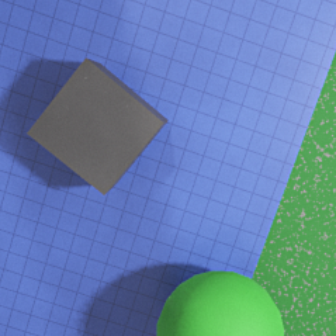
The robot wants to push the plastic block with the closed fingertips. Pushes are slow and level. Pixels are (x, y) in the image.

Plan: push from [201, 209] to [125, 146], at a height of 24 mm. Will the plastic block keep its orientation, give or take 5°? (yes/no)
yes
